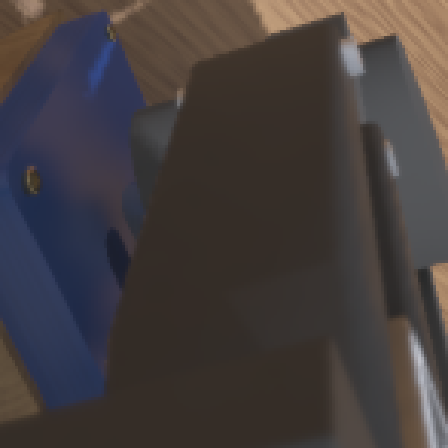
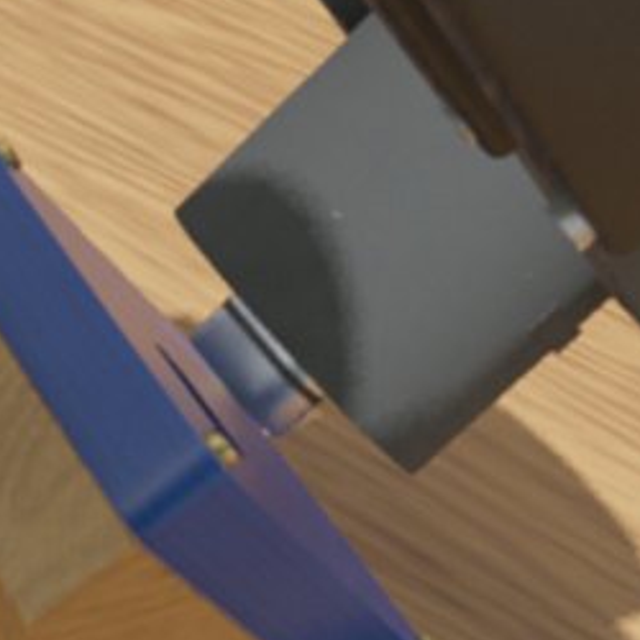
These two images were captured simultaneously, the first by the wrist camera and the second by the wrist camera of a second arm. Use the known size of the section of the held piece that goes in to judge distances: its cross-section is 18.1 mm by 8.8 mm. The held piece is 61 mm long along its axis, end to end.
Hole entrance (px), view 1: (125, 271)
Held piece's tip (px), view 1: (140, 224)
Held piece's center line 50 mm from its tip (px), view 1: (377, 161)
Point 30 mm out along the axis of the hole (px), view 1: (272, 226)
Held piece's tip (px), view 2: (232, 387)
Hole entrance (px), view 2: (199, 399)
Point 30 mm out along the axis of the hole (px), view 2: (411, 228)
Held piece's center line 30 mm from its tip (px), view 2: (424, 206)
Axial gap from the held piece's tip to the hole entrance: 3.3 mm
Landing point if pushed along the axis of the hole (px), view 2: (211, 404)
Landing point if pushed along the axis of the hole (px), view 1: (125, 229)
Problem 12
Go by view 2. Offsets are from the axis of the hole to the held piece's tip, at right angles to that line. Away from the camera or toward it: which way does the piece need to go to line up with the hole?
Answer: toward
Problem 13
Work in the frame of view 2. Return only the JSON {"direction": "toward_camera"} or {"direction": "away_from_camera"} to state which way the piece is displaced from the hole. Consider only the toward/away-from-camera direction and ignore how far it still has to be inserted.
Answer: {"direction": "away_from_camera"}
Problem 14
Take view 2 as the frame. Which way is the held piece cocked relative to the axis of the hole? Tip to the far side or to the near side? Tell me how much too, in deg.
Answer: Far side, 4°
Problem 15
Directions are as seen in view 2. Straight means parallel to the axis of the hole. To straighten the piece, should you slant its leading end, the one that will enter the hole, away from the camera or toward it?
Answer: toward
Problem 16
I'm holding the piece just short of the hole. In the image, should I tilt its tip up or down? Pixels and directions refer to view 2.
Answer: Up
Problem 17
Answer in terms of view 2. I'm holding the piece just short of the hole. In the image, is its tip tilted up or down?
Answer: Down
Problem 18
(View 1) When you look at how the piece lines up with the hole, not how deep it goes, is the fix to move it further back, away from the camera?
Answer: No
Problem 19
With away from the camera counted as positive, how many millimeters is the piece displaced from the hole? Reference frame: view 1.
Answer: 4.2 mm
